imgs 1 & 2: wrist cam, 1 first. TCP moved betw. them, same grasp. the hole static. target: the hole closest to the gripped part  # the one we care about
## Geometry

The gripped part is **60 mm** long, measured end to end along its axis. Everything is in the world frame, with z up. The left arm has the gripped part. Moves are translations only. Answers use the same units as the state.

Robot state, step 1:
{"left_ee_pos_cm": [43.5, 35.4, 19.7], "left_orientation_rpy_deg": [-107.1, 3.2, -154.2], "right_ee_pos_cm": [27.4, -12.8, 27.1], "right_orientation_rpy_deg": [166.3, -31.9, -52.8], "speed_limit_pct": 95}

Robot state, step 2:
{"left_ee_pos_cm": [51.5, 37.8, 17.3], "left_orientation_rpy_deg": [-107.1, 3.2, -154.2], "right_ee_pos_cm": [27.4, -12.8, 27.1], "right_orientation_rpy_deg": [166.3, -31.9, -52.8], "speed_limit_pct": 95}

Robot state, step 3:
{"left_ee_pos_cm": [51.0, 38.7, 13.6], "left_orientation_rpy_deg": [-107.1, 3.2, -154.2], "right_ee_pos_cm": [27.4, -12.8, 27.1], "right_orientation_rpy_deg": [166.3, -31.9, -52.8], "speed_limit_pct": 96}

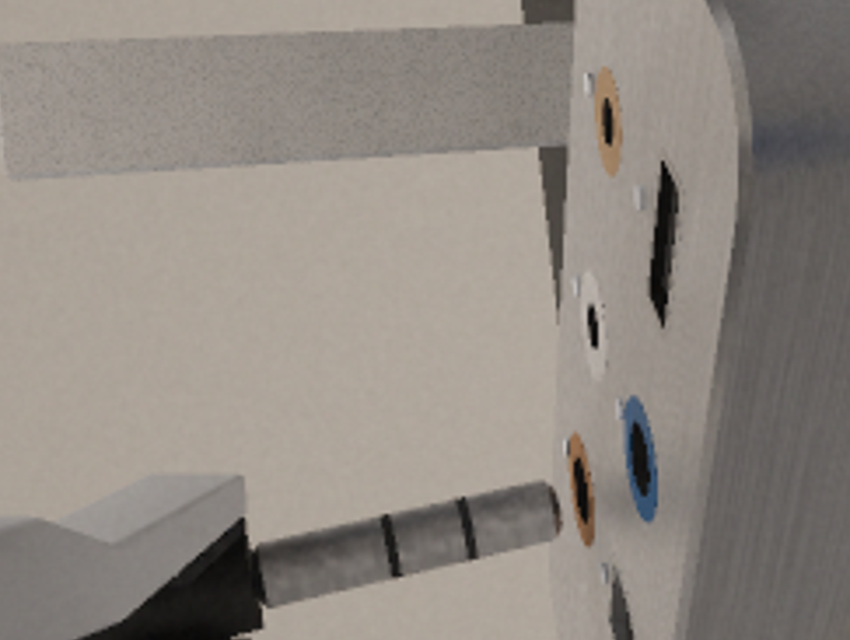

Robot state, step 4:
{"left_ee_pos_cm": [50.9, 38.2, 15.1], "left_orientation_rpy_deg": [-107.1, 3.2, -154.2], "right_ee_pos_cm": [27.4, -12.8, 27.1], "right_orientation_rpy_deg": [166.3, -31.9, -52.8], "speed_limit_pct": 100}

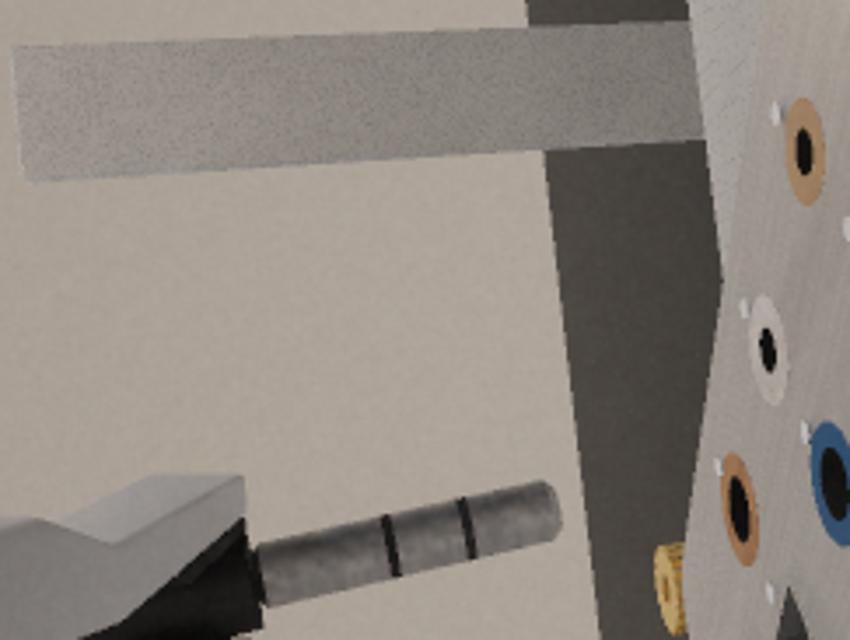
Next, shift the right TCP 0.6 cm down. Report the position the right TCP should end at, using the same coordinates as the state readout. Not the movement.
[27.4, -12.8, 26.5]
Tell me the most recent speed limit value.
100%
